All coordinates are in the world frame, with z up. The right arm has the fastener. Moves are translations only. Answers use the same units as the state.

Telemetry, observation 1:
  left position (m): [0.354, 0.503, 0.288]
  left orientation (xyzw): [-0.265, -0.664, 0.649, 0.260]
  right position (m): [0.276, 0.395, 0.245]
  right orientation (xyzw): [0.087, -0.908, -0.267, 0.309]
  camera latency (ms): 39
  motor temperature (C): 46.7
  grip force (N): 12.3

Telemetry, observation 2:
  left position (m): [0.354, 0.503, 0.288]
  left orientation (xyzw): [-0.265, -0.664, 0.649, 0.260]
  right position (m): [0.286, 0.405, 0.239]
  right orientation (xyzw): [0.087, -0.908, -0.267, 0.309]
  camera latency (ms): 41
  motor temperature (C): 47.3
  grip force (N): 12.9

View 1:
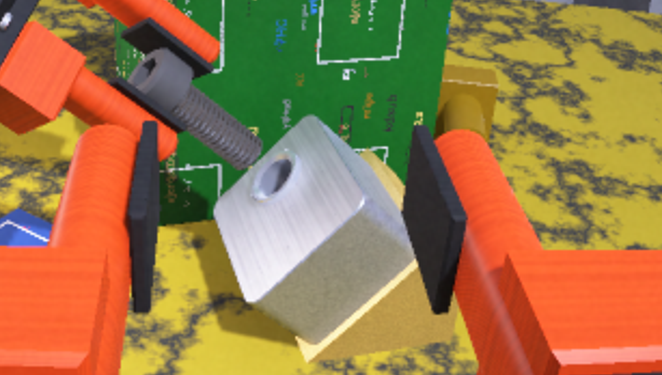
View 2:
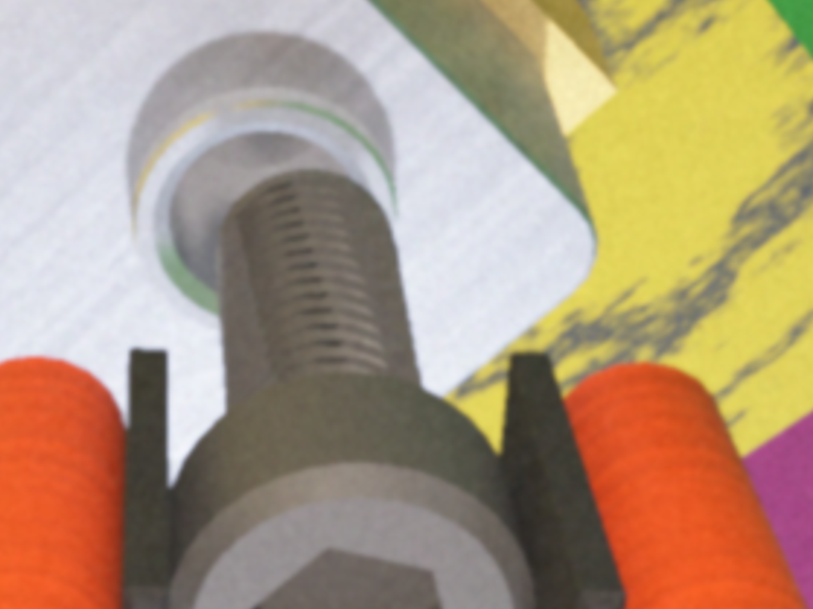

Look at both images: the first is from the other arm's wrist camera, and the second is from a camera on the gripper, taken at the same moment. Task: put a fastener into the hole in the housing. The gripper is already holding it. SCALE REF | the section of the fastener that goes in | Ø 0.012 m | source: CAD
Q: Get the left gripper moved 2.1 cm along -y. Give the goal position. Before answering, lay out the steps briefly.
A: Now at [0.354, 0.503, 0.288]
Move by [0.000, -0.021, 0.000]
x: 0.354 + 0.000 = 0.354
y: 0.503 - 0.021 = 0.482
z: 0.288 + 0.000 = 0.288
Answer: [0.354, 0.482, 0.288]
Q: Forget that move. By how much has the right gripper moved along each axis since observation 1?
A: [0.010, 0.010, -0.006]
